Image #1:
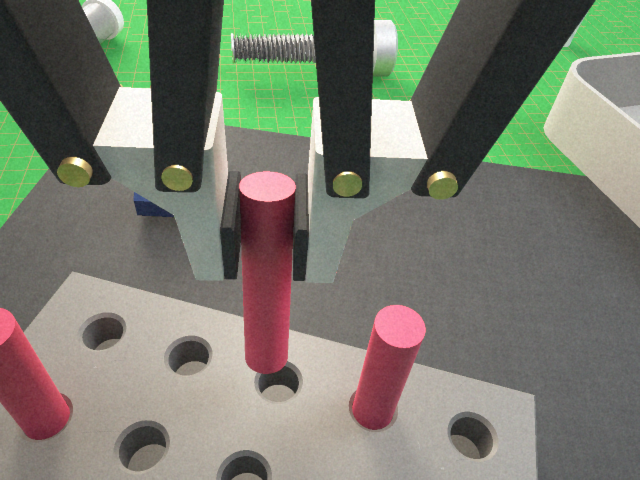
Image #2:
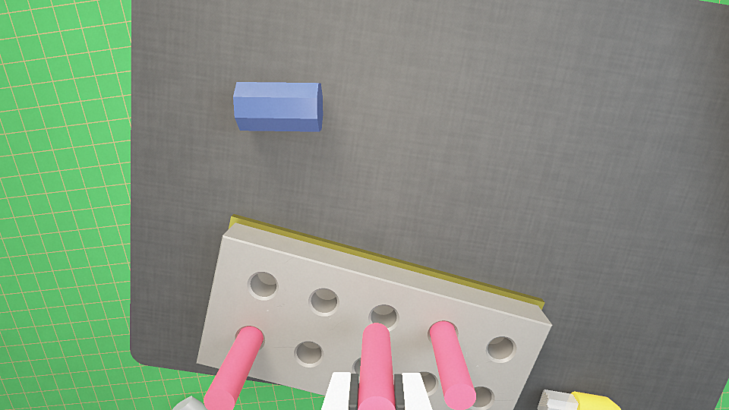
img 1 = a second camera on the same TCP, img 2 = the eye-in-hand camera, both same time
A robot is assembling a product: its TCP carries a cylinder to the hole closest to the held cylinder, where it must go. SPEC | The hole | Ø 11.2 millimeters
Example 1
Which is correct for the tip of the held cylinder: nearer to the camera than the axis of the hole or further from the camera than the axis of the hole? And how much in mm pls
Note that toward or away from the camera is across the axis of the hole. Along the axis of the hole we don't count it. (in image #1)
0.1 mm nearer
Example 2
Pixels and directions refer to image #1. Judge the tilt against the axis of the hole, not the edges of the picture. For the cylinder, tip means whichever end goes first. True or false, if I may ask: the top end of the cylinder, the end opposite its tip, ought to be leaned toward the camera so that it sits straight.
True
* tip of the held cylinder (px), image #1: (266, 356)
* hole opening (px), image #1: (278, 381)
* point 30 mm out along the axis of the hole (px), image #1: (280, 317)
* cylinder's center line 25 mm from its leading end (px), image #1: (267, 283)
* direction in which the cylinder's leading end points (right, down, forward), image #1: [-0.07, 0.79, 0.61]
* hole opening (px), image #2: (383, 318)
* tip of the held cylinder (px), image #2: (376, 336)
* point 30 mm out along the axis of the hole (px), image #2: (385, 362)
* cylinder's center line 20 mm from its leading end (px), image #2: (376, 360)
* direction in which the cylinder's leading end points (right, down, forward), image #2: [0.03, -0.12, 0.99]
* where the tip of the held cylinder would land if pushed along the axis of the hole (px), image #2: (376, 318)
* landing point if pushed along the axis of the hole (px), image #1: (266, 381)
